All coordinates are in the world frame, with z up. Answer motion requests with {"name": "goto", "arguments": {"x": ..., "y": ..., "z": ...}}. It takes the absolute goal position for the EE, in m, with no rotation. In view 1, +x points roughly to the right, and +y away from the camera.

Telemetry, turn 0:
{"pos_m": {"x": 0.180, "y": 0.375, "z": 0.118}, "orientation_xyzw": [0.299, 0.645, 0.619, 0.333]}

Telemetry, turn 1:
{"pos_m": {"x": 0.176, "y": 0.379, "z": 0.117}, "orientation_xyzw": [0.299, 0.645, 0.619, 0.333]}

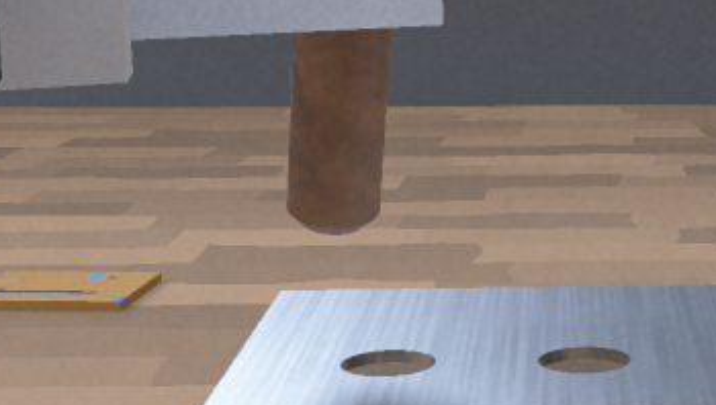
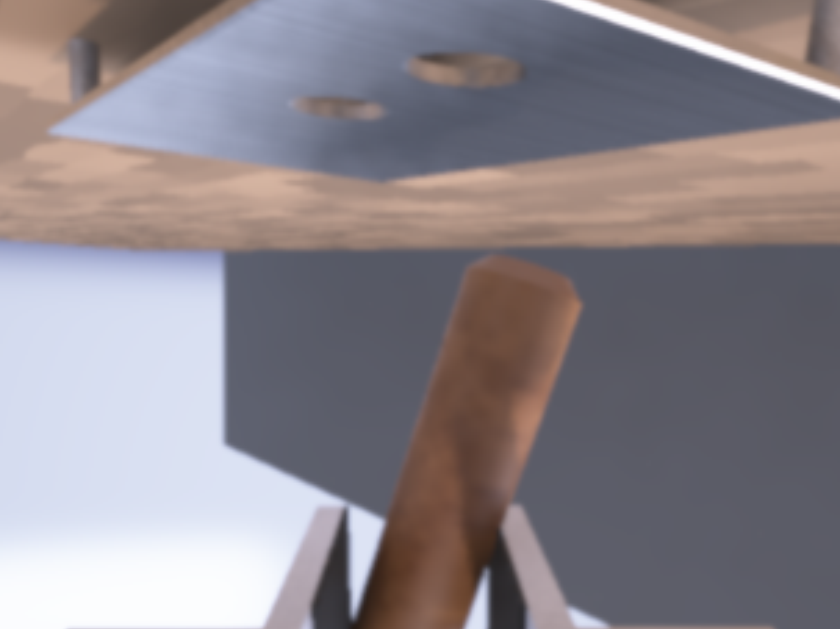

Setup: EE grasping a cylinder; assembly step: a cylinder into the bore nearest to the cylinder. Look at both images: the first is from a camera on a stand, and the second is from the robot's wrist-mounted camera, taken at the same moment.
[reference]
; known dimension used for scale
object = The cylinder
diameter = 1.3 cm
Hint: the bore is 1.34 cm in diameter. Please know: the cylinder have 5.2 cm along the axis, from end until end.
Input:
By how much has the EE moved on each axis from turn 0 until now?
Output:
{"x": -0.004, "y": 0.004, "z": -0.001}

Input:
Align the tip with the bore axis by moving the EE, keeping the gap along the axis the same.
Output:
{"name": "goto", "arguments": {"x": 0.184, "y": 0.375, "z": 0.117}}
